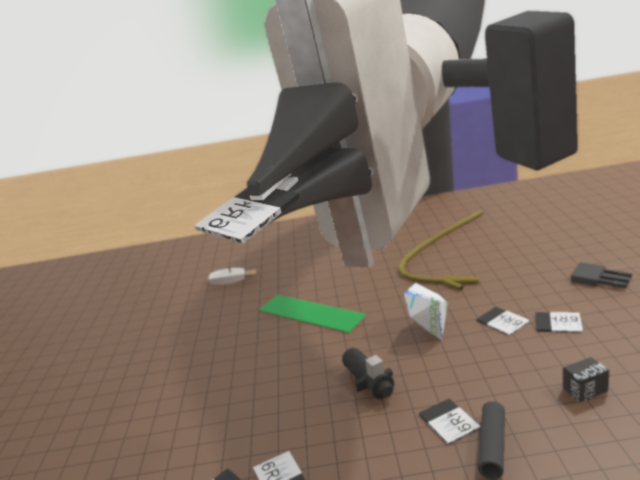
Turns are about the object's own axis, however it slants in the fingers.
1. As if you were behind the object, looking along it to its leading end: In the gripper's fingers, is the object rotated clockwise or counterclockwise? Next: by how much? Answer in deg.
5° counterclockwise

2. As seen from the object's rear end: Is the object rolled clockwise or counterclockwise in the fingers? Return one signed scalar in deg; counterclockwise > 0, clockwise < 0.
5
